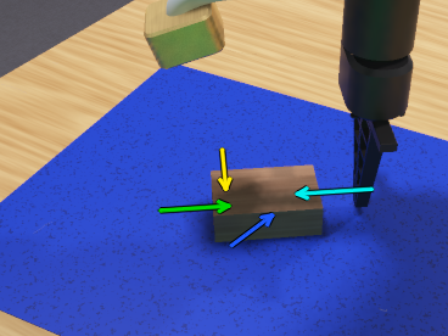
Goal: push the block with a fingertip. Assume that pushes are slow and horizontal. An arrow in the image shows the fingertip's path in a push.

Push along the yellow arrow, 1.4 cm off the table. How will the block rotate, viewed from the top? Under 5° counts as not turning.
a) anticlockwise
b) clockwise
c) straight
a
